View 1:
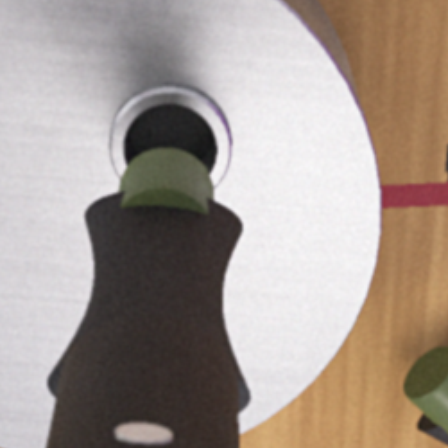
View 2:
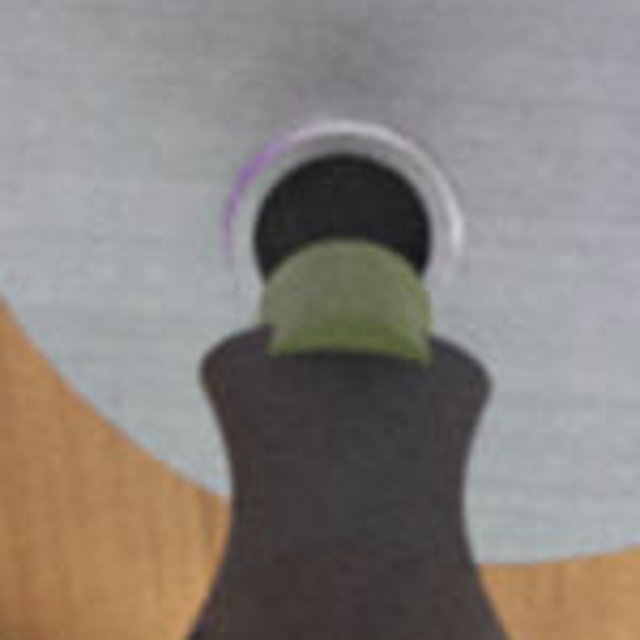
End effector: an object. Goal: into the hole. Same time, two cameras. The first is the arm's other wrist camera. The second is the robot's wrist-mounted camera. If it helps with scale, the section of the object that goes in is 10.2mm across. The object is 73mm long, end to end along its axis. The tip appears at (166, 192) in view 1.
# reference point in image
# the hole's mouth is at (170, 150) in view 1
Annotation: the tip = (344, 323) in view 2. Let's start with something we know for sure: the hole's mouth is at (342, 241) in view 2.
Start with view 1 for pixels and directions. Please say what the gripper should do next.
It's lined up and straight, so push it straight in.
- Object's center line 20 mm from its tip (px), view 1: (158, 288)
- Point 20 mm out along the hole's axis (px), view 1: (163, 232)
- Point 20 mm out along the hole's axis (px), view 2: (345, 397)
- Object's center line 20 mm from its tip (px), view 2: (348, 498)
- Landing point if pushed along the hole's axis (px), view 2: (342, 241)
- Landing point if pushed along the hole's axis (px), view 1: (170, 150)
